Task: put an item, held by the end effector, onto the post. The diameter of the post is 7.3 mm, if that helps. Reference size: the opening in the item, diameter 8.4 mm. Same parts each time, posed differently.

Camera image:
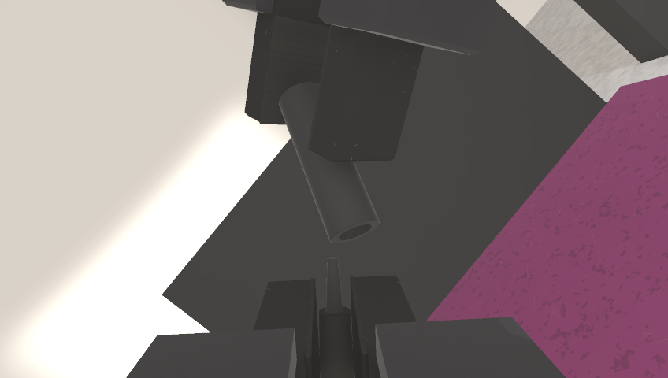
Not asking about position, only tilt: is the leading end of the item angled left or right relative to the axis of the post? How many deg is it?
right, 18°
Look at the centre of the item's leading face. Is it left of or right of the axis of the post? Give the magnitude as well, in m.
right, 0.0051 m
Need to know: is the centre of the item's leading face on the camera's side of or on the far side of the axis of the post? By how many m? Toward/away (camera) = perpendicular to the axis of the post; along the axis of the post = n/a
far side, 0.0103 m
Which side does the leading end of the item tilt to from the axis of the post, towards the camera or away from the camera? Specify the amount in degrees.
towards, 24°
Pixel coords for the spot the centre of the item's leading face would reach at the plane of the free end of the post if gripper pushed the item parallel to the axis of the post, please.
[355, 248]

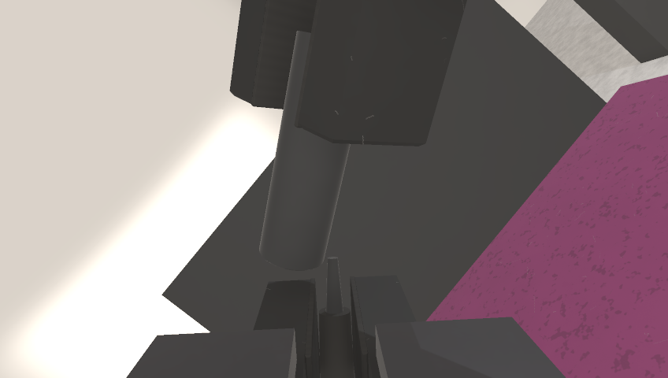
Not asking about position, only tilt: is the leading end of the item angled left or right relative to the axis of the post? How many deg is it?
left, 13°
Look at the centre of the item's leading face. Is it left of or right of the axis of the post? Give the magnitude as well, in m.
left, 0.0080 m
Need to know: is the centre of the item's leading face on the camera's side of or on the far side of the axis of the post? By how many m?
camera's side, 0.0065 m
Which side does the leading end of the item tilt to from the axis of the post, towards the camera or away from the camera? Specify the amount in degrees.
away, 17°
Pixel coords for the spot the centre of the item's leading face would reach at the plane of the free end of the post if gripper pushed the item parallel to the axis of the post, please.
[292, 266]

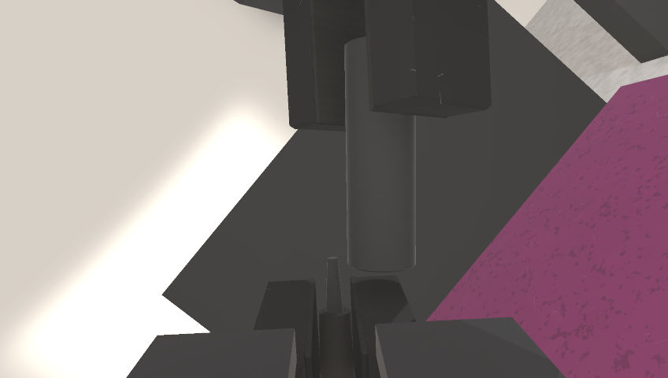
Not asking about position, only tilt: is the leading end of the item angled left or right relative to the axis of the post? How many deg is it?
left, 1°
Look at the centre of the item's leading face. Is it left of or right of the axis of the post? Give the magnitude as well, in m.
right, 0.0094 m
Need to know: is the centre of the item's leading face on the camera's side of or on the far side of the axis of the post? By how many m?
camera's side, 0.0092 m
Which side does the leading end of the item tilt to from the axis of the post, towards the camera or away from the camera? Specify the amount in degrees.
away, 2°
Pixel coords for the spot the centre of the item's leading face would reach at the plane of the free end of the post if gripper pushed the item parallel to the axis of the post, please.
[381, 266]

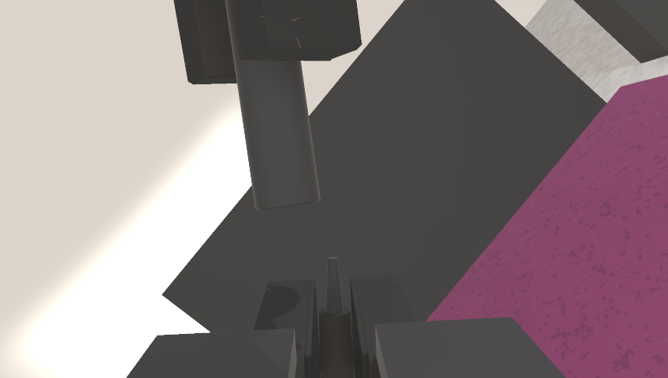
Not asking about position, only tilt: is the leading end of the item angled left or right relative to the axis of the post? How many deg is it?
right, 6°
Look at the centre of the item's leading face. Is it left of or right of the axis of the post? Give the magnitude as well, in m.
left, 0.0083 m
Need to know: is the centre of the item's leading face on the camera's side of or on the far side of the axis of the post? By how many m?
camera's side, 0.0064 m
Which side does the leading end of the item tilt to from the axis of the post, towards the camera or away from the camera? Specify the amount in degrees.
towards, 1°
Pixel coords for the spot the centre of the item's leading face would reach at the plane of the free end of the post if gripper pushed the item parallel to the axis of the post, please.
[291, 266]

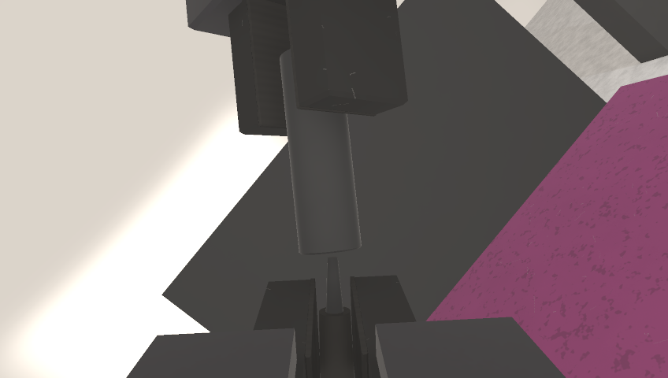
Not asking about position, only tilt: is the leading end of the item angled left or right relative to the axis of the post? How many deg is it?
right, 4°
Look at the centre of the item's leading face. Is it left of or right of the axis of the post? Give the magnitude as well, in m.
left, 0.0003 m
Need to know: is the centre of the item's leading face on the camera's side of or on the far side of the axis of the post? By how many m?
camera's side, 0.0035 m
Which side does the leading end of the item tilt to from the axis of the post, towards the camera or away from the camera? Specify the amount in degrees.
towards, 5°
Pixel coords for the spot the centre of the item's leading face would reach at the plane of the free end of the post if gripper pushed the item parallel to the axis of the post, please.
[330, 261]

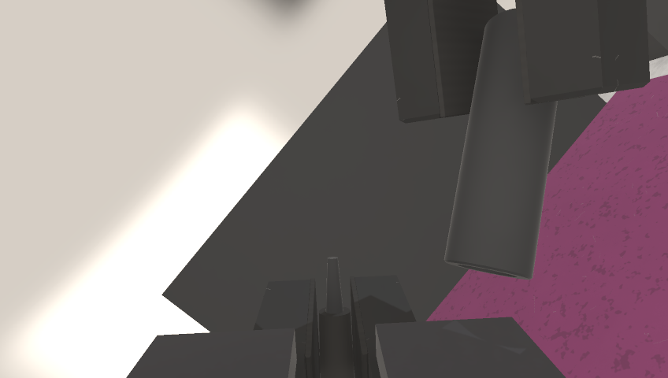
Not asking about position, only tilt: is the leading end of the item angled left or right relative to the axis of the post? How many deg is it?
left, 13°
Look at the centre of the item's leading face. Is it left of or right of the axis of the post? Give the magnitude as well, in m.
right, 0.0261 m
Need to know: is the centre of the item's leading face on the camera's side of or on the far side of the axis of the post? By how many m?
camera's side, 0.0211 m
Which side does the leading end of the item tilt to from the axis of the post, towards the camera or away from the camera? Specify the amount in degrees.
towards, 14°
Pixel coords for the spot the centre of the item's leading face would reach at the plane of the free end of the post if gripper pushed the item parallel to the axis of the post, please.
[486, 284]
